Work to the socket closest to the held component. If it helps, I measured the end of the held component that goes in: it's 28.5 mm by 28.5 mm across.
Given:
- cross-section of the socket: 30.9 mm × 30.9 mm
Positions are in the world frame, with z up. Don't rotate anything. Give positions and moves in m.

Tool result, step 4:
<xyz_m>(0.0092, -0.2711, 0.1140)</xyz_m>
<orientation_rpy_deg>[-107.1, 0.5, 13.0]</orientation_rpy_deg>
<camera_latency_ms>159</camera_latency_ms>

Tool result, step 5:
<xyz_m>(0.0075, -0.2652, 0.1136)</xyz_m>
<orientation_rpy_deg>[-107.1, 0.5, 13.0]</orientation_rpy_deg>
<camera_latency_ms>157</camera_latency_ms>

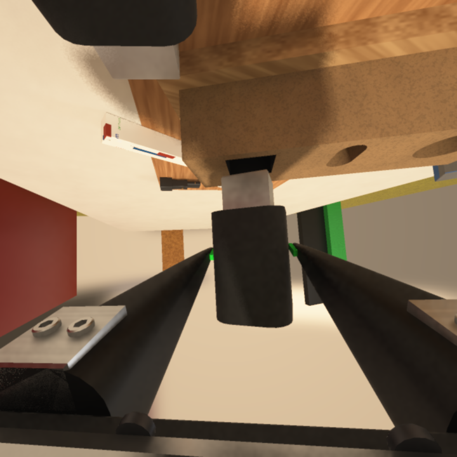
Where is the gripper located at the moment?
(0.0075, -0.2652, 0.1136)
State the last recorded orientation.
[-107.1, 0.5, 13.0]
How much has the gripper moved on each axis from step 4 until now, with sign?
(-0.0017, 0.0059, -0.0004)
